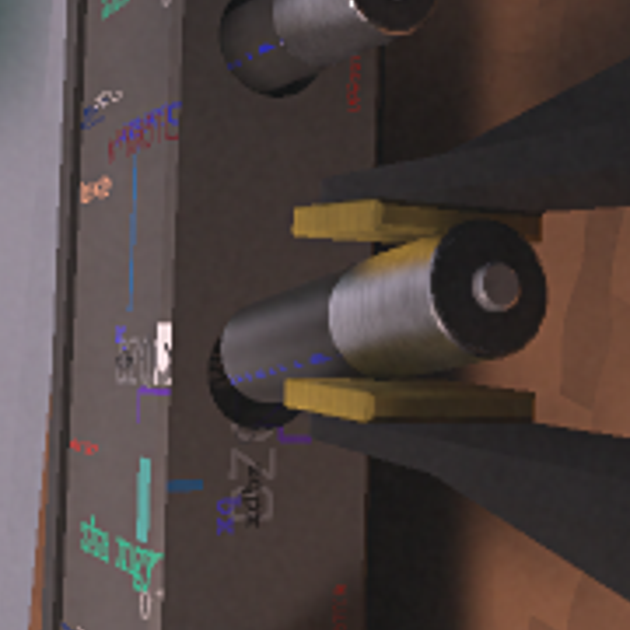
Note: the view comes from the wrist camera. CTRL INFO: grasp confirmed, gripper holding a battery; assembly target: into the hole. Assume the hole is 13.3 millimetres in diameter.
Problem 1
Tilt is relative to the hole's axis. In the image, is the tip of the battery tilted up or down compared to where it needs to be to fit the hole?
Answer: down
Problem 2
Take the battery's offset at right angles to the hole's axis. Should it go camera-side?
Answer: No.
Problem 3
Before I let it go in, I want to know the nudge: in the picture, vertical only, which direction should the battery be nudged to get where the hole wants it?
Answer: Down
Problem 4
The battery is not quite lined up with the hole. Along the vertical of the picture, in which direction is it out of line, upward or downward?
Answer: Upward
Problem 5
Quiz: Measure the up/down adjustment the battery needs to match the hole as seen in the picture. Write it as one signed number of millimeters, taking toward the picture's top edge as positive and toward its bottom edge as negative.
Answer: -2 mm
